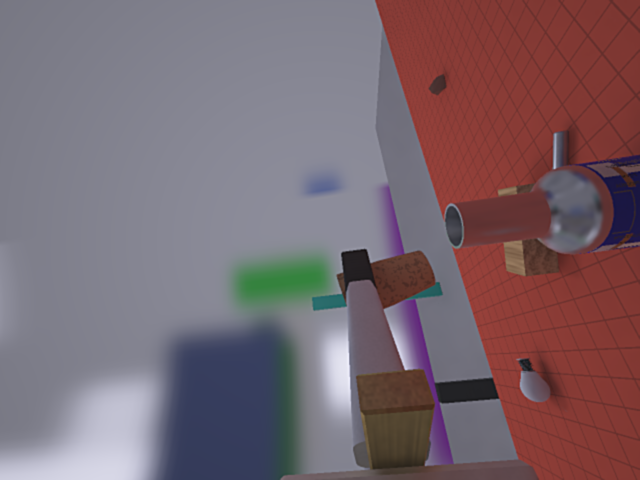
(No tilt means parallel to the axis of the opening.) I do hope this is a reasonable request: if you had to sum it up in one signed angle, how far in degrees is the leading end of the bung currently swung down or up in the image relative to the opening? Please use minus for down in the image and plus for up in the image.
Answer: +13°
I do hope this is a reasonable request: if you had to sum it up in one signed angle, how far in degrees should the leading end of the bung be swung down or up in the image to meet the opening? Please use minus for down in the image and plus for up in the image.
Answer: -13°
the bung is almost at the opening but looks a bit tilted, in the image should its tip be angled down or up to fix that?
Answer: its tip should be angled down.
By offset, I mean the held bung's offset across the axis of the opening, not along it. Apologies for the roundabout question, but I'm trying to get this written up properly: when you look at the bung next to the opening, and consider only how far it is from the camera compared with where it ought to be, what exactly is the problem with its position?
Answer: It's too close to the camera
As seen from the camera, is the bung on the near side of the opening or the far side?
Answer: near
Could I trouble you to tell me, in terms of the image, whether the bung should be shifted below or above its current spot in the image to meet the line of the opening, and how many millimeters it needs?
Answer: Above, 19.8 mm
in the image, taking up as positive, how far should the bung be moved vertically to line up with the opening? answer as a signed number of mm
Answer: +19.8 mm
